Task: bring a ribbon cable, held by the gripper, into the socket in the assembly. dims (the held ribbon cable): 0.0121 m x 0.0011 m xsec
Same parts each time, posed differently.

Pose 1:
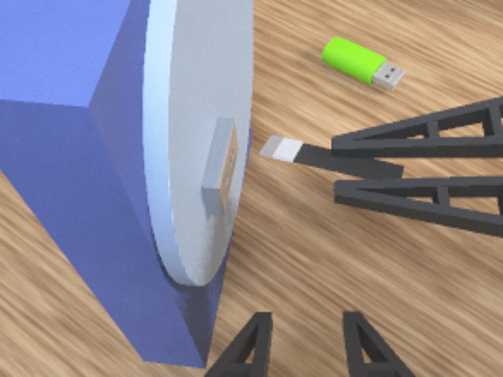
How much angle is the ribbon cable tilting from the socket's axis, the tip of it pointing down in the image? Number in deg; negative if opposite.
-8
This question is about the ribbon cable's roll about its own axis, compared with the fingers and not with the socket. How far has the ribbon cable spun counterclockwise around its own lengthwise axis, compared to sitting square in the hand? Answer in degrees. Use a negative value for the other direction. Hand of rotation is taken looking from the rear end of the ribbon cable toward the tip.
-30

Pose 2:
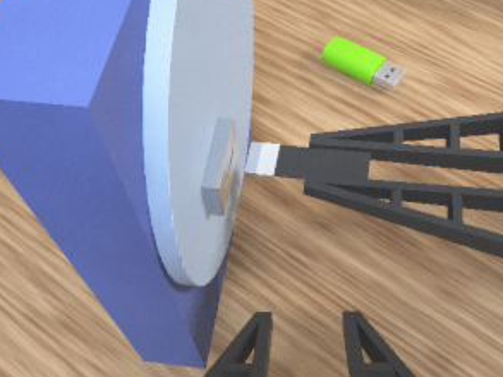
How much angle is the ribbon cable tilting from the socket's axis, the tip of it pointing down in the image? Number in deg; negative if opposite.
0
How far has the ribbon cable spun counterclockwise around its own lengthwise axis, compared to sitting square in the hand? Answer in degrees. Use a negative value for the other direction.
+7

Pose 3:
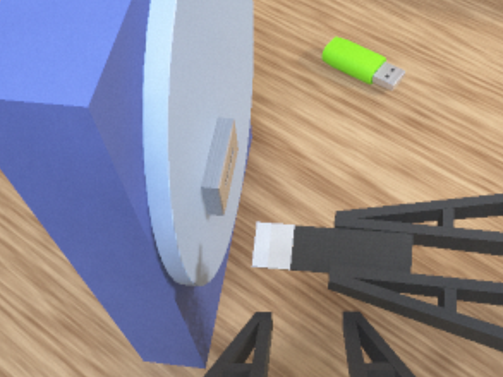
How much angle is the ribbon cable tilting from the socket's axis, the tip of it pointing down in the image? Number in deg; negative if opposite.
+2
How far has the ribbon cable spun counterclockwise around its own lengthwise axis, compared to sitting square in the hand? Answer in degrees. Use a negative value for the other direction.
+16

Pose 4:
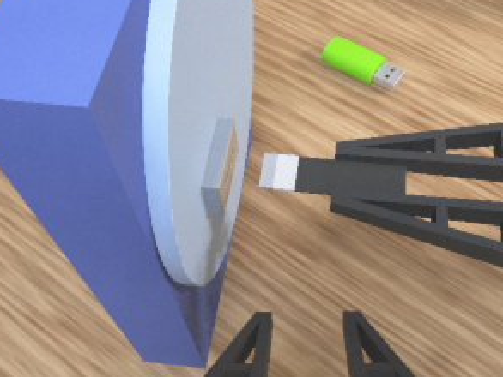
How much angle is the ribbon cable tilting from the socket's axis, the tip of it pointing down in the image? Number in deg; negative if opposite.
0
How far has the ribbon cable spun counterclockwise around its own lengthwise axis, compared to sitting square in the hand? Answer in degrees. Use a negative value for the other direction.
0
